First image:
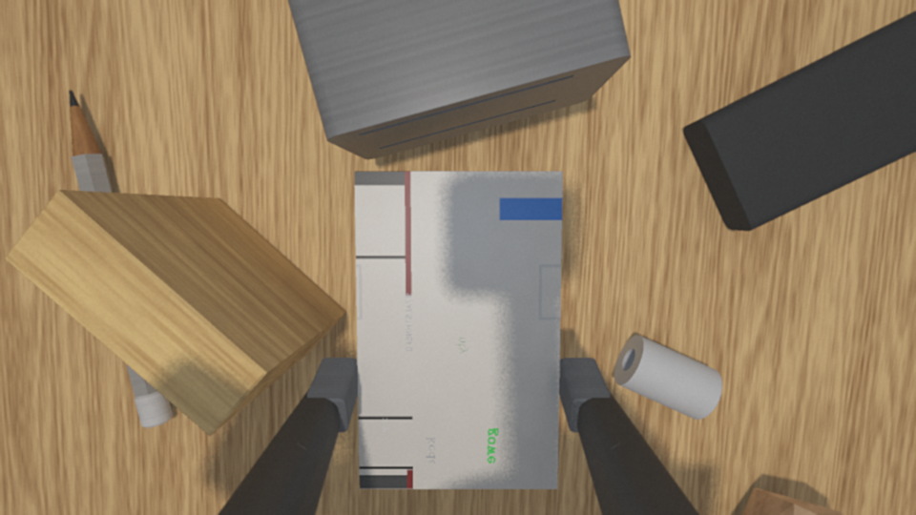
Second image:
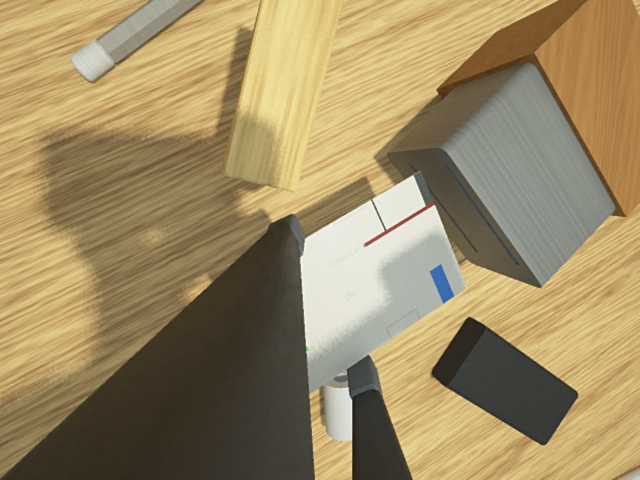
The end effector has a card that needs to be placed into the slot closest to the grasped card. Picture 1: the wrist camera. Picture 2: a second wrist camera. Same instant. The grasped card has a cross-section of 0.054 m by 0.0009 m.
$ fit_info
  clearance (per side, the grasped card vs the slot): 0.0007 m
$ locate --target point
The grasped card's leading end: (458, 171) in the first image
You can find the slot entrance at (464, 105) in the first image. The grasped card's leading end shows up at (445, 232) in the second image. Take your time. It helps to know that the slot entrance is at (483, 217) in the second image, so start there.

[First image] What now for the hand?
Tilt the card's back end 14° to the right, pivoting on its leading end. Roll it 2° anticlockwise, as seen from its back end. Move the card 5.6 mm to the right and 3.0 mm toward the viewer. Then guide it straight in.
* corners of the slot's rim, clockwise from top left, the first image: (358, 134), (573, 75), (571, 77), (360, 135)
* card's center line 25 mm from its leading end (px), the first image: (458, 266)
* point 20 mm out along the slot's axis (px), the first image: (484, 184)
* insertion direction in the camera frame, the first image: [-0.25, -0.96, -0.09]
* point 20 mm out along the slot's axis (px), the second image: (448, 252)
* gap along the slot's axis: 14.9 mm
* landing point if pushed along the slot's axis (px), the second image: (471, 206)
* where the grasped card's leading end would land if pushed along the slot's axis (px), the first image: (444, 114)
